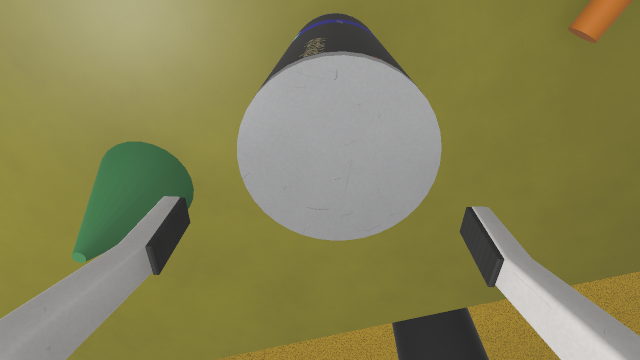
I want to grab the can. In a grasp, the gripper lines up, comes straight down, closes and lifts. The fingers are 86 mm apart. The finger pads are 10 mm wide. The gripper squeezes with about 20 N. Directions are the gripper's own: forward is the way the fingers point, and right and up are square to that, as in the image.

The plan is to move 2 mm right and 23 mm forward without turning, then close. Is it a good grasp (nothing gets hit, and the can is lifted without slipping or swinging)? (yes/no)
no

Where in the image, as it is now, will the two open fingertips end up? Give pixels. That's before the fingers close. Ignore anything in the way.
(217, 174) and (449, 181)

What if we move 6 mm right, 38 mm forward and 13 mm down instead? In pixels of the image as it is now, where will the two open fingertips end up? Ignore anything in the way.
(239, 184) and (440, 191)

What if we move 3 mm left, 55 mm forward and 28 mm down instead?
(232, 193) and (406, 199)
